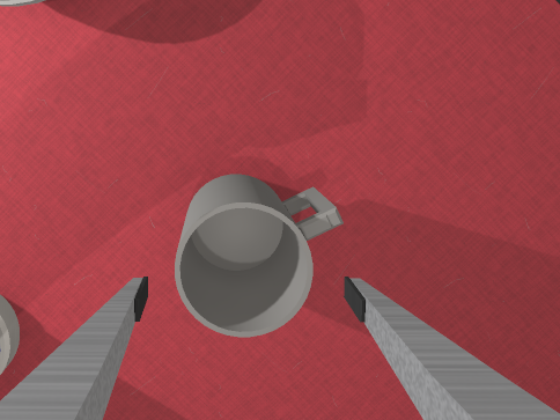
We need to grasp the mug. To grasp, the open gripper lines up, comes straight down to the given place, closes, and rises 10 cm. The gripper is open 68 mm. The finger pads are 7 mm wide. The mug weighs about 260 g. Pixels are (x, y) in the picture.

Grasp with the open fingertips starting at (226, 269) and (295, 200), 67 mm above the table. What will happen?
It's held firmly, and lifts cleanly.
